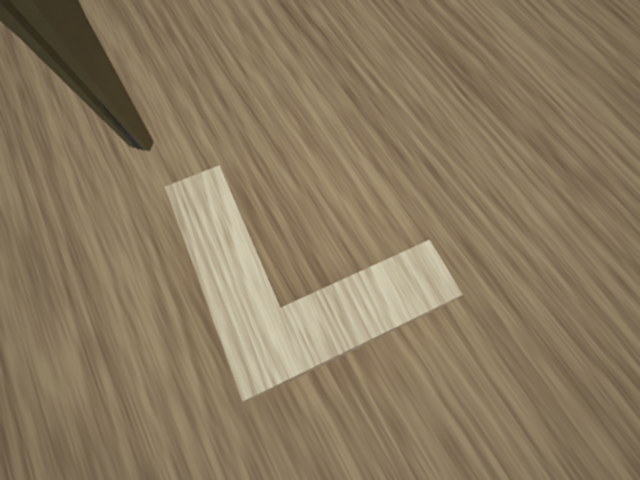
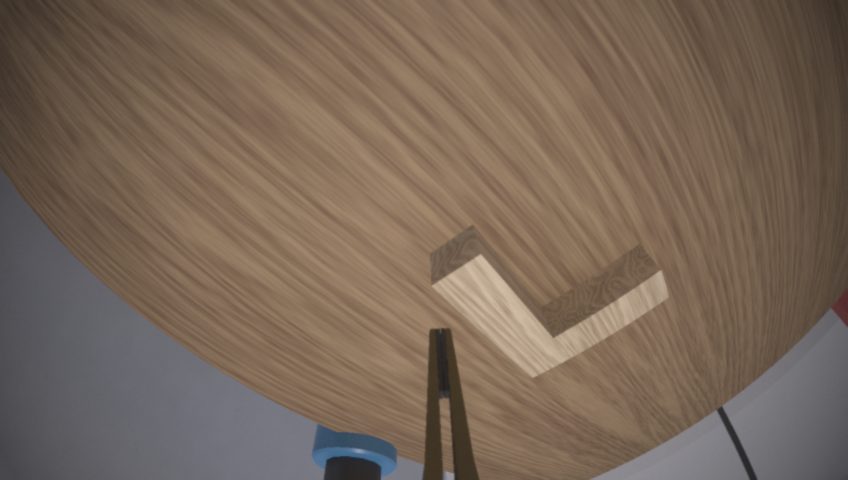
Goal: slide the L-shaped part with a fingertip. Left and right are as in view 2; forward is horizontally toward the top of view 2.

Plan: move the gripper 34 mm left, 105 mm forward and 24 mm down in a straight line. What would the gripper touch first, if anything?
Nothing
